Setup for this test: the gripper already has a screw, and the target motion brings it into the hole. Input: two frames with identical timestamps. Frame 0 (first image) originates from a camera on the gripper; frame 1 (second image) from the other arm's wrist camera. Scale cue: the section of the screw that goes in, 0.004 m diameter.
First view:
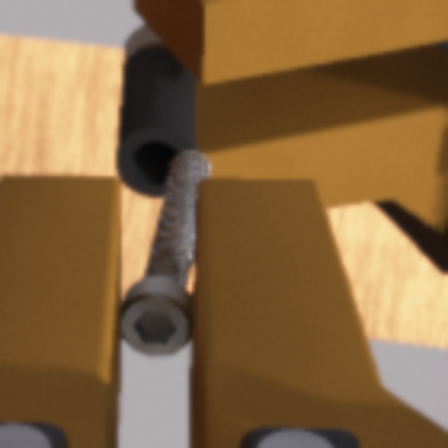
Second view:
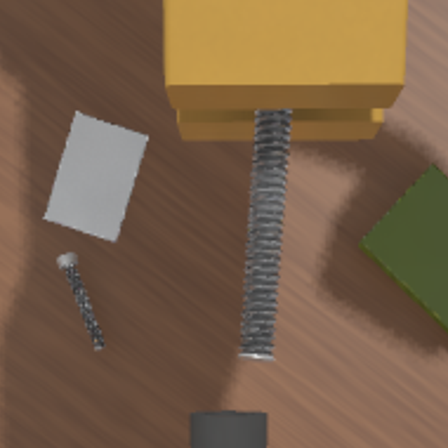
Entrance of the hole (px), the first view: [155, 163]
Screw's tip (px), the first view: [191, 167]
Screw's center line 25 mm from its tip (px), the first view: [161, 298]
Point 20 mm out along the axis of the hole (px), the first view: [152, 272]
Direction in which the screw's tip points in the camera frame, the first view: [0.12, -0.49, 0.86]
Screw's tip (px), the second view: [255, 360]
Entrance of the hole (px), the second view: [228, 413]
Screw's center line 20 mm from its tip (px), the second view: [270, 164]
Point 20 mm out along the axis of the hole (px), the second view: [228, 222]
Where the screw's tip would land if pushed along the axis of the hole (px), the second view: [255, 415]
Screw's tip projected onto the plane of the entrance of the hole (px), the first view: [190, 139]
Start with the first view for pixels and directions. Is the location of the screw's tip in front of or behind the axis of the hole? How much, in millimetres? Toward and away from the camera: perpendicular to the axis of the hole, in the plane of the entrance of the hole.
In front, 2.9 mm
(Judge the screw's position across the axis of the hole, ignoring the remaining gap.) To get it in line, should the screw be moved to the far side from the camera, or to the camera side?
To the far side from the camera, 2.9 mm.
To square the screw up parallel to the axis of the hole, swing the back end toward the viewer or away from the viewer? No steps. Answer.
Away
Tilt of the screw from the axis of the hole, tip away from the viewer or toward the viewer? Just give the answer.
Away
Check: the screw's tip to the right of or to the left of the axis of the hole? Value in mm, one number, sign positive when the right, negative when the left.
+3.6
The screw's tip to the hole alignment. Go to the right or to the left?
Left
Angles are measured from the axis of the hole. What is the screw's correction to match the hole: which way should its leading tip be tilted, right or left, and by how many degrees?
Left, 6 degrees
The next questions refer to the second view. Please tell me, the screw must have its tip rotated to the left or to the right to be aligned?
To the right.
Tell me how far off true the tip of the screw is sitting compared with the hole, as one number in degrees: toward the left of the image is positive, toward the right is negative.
4°
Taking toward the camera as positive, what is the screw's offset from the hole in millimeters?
3.6 mm
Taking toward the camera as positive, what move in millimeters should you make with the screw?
-3.6 mm
